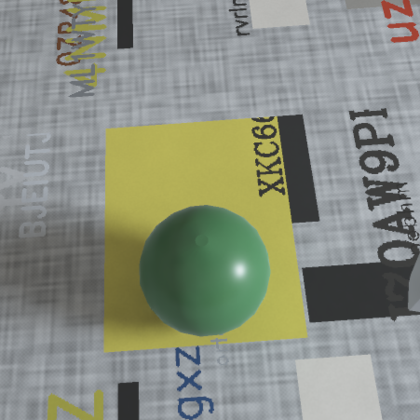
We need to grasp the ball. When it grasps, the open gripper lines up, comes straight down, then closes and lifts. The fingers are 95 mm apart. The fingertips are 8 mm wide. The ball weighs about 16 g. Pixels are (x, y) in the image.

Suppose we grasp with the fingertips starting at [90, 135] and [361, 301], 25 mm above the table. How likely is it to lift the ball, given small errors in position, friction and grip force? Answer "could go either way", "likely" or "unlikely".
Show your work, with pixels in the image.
Way in: clear.
The fingers overlap it by 9 mm from their tips.
They meet a corner or a slope.
That's too steep for friction to hold.
Answer: unlikely
